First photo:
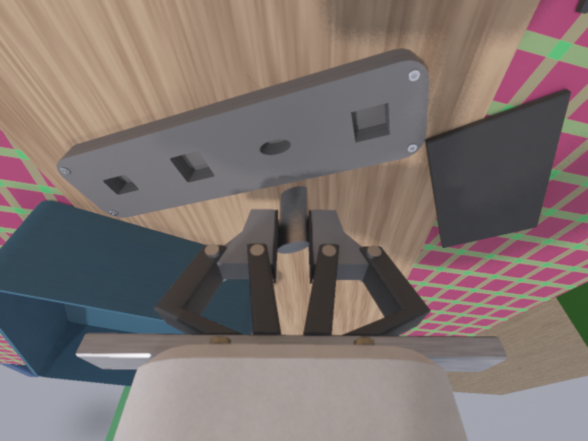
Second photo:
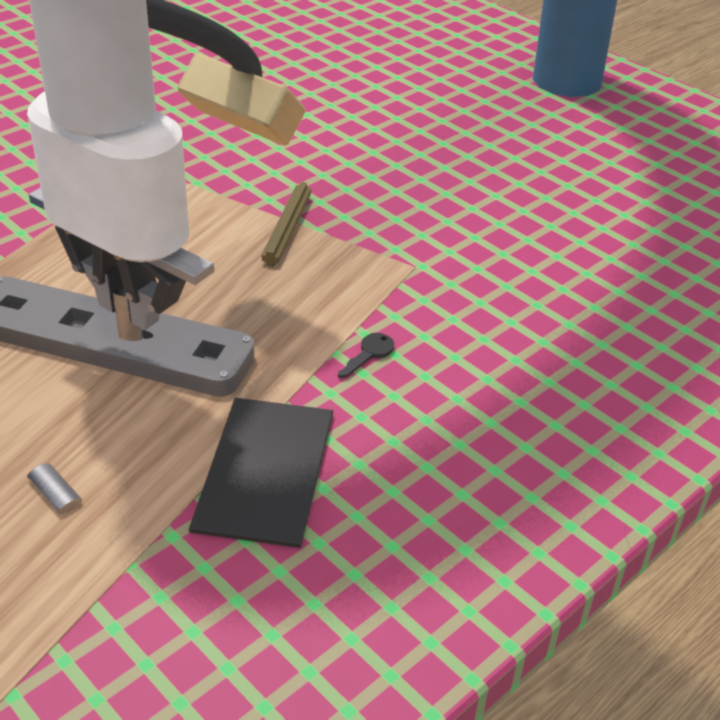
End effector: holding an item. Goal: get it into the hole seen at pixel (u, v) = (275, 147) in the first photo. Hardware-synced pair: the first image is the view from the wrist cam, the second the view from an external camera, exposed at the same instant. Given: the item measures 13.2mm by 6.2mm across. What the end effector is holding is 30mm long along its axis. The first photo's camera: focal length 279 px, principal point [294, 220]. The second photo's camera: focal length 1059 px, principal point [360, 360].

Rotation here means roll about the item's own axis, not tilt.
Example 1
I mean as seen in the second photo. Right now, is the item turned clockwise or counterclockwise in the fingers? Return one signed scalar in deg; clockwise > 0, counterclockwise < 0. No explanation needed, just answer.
-27
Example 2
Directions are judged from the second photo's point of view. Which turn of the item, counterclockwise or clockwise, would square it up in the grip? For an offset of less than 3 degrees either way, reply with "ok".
clockwise
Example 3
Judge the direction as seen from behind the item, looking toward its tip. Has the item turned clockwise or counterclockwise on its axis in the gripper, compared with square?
counterclockwise
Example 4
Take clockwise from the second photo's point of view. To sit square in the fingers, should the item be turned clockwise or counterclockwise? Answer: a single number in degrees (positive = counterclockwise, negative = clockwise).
-27
